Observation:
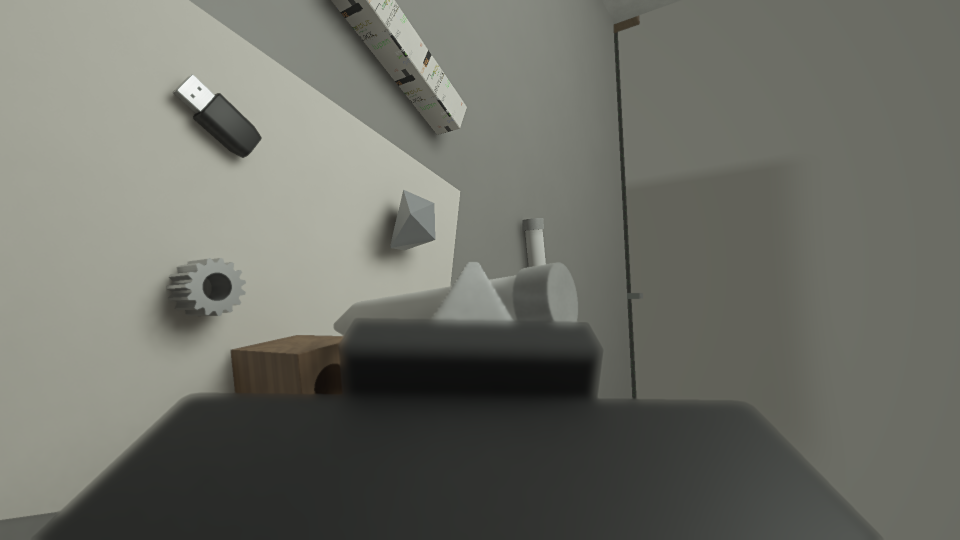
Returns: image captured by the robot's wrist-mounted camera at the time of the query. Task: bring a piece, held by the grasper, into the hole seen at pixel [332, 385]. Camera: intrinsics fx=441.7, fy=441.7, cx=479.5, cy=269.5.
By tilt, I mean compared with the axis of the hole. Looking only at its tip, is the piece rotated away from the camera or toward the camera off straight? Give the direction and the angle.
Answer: Away from the camera, 3°
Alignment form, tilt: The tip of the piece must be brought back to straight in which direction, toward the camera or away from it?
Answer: The tip must be brought back 3° toward the camera.
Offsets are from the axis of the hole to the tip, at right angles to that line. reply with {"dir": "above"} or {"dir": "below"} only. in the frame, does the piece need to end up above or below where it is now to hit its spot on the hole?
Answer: {"dir": "below"}
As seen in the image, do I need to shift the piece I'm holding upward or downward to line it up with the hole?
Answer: downward
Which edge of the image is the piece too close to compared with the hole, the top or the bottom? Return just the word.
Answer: top
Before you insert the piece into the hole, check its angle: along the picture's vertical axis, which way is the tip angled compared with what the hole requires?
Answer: Down
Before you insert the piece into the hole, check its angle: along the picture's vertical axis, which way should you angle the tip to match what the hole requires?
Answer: Up
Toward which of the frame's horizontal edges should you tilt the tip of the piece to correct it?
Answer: Toward the top edge
